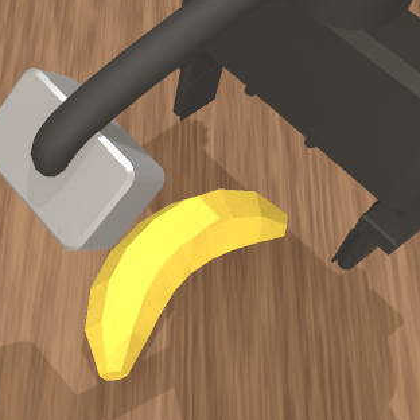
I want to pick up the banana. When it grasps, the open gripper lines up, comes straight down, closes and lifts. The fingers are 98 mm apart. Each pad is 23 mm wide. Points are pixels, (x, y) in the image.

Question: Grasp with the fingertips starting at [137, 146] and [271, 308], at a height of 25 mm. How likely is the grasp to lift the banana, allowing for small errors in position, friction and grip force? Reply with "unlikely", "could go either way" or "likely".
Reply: could go either way
